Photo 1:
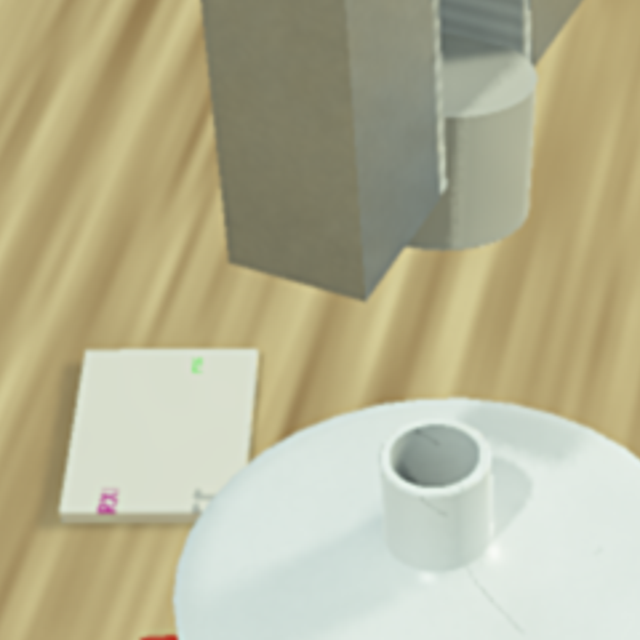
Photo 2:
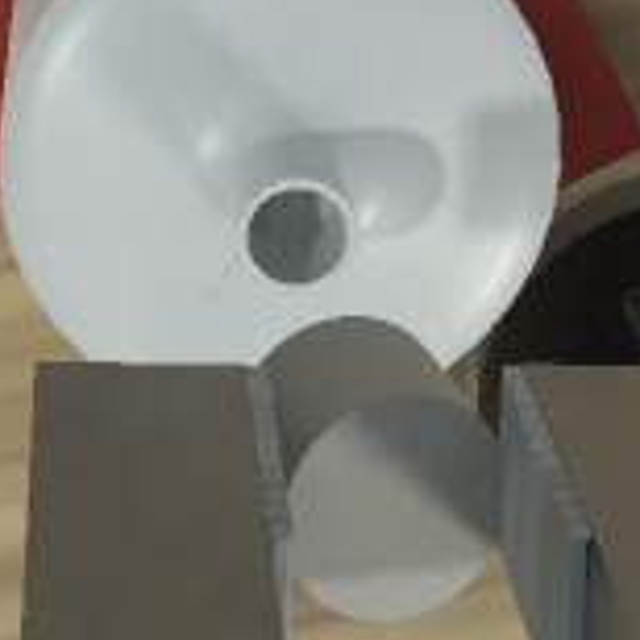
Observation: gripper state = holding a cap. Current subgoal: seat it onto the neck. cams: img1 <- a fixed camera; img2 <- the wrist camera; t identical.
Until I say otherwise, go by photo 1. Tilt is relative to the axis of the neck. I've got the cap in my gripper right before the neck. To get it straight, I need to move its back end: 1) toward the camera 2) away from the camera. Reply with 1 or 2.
1

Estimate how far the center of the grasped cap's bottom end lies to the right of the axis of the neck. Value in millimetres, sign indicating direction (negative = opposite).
+1.1

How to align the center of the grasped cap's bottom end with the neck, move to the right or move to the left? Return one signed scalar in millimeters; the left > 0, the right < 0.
+1.1

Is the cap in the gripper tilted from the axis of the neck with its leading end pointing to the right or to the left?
left

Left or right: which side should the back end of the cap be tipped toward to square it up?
Left
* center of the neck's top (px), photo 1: [434, 455]
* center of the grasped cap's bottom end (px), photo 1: [436, 207]
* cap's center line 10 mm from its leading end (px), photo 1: [441, 101]
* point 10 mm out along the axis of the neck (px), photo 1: [431, 375]
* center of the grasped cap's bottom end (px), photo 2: [340, 419]
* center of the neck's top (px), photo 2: [297, 236]
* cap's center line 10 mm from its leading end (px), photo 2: [386, 489]
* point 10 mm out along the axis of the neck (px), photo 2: [308, 287]
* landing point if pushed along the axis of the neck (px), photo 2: [301, 249]
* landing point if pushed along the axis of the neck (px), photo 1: [447, 456]

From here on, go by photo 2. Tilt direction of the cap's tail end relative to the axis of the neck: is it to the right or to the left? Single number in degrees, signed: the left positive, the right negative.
-11
